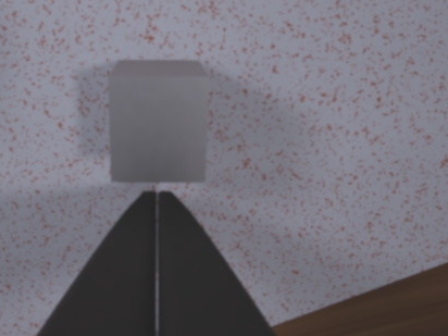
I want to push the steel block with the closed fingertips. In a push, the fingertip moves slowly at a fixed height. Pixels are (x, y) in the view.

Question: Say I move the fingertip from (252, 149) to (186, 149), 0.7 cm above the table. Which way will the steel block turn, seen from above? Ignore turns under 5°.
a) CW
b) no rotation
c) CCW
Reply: a
